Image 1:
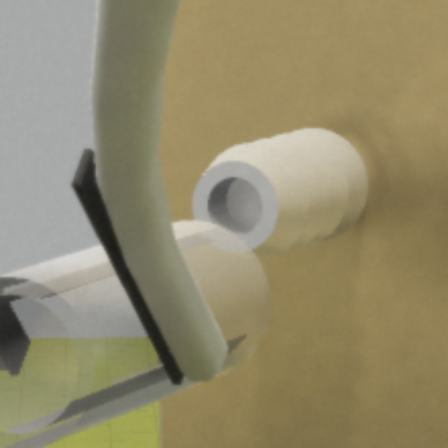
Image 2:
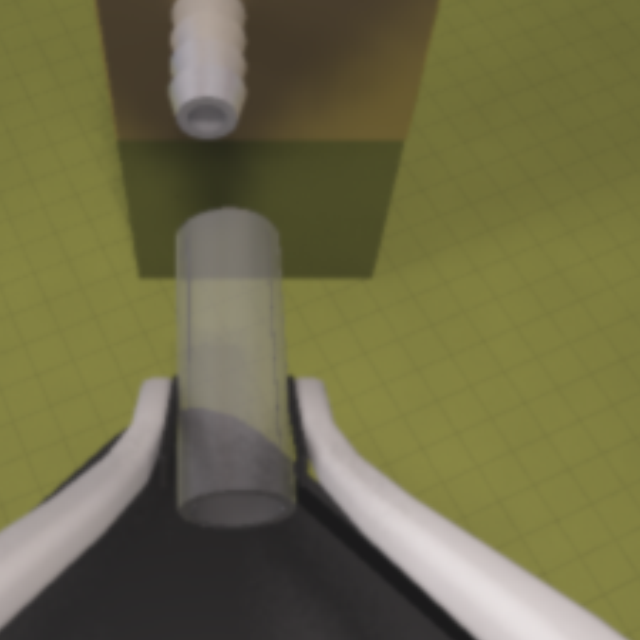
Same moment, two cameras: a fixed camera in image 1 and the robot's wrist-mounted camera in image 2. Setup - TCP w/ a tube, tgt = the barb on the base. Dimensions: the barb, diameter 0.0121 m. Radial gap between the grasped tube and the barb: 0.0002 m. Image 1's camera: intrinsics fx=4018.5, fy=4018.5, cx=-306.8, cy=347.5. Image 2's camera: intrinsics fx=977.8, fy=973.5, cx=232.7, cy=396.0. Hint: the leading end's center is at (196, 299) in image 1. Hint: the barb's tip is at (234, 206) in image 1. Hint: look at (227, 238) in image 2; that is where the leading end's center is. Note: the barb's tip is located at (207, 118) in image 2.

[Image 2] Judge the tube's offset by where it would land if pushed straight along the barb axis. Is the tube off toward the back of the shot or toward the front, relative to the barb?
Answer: Toward the back

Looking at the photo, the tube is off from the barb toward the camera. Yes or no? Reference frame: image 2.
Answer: No

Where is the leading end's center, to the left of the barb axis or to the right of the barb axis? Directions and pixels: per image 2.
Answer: Right

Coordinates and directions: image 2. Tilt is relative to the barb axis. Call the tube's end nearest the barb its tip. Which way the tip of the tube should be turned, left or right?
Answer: It should be turned to the right.

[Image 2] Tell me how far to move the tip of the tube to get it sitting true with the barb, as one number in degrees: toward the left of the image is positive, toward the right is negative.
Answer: -2°
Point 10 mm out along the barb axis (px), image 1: (195, 217)
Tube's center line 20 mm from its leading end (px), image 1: (117, 327)
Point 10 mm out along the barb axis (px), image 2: (206, 169)
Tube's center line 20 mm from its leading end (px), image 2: (231, 352)
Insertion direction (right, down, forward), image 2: [0.00, -0.90, 0.44]
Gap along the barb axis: 17.5 mm
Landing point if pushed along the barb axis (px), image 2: (227, 148)
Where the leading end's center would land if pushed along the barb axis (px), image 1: (264, 277)
